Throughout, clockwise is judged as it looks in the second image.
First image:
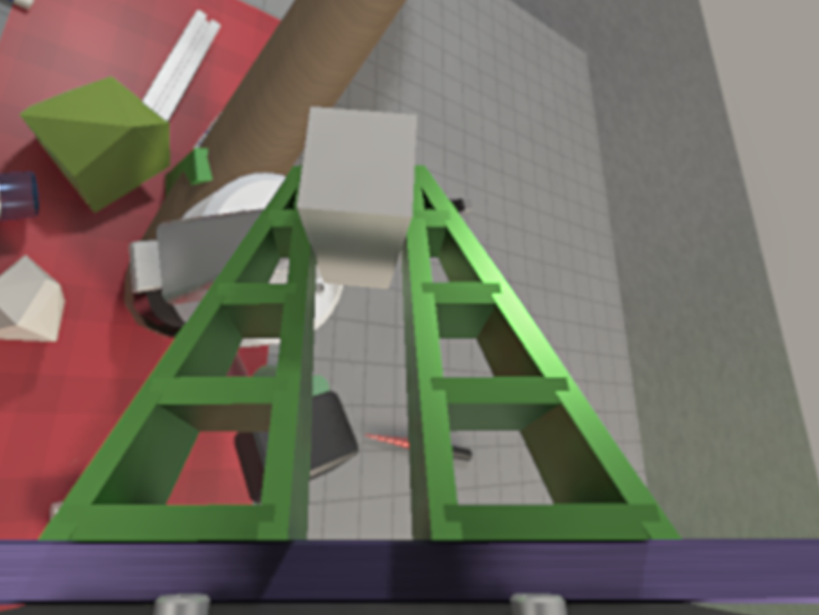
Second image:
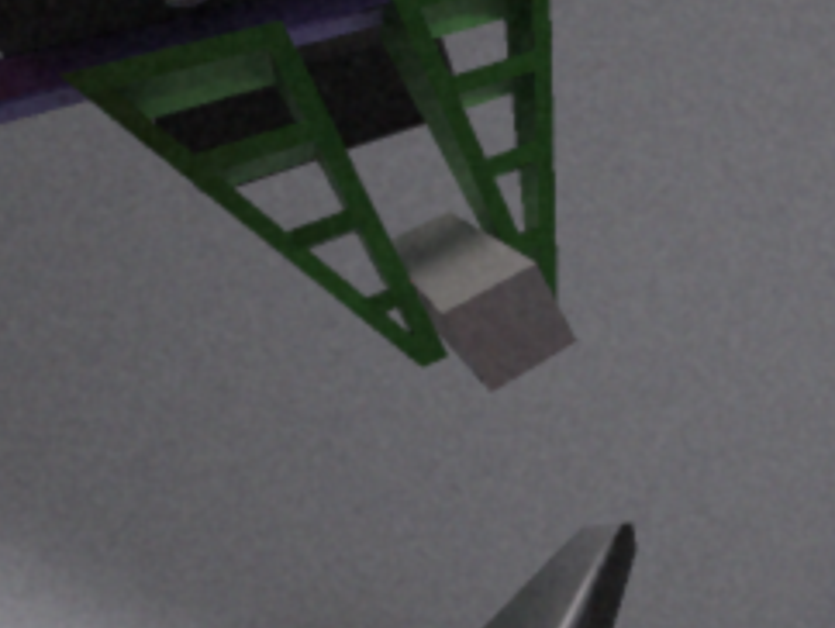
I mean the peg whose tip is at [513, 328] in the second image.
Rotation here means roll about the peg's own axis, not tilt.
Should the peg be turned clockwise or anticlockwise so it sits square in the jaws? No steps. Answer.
Clockwise
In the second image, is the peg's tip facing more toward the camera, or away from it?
Toward
